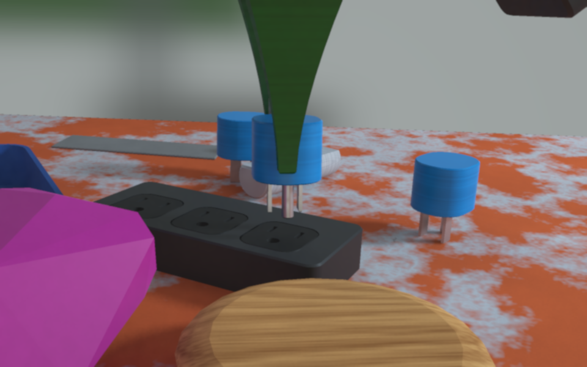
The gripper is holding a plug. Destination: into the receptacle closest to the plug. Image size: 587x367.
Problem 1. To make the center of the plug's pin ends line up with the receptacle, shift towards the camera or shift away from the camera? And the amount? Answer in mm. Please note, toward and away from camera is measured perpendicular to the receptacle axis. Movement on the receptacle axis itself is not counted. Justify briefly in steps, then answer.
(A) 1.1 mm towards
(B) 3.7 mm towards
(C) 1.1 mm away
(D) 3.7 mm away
Lower end at (285, 213), receptacle at (279, 235)
Gap along the axis ≈ 8.4 mm
Pushed straight in, it lands at (284, 232)
Its miss has a component of 3.3 px away from the camera
Scale that way ≈ 0.89 px/mm
Offset = 3.3 / 0.89 = 3.7 mm
=> B
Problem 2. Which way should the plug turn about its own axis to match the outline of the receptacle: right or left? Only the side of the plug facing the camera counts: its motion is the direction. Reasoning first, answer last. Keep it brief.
Across its lower end, its midline runs from (268, 214) to (302, 213)
Matched to the receptacle, that would run from (270, 211) to (301, 215)
So it's rolled about 33° right
=> Left
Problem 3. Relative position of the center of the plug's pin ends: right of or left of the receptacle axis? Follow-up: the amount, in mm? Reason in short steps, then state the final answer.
Lower end at (285, 213), receptacle at (279, 235)
Gap along the axis ≈ 8.4 mm
Pushed straight in, it lands at (284, 232)
Its miss has a component of 4.8 px right
Scale that way ≈ 2.42 px/mm
Offset = 4.8 / 2.42 = 2.0 mm
=> Right, 2.0 mm
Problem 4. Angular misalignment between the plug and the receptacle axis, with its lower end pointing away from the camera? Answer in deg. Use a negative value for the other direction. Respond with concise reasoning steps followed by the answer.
If it were straight, the plug would be seen about 70° from end-on
It's seen about 75° from end-on
Its top leans 75 - 70 = 5° away from the camera, so its lower end points towards the camera
=> -5
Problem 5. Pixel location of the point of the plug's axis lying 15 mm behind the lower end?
(286, 178)
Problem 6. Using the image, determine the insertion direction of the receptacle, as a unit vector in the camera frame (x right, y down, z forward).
[-0.05, 0.96, 0.29]
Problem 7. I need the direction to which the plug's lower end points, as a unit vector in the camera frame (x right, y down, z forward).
[-0.01, 0.98, 0.21]
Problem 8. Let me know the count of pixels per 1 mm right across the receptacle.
2.4
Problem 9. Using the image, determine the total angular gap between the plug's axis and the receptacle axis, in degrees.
5°
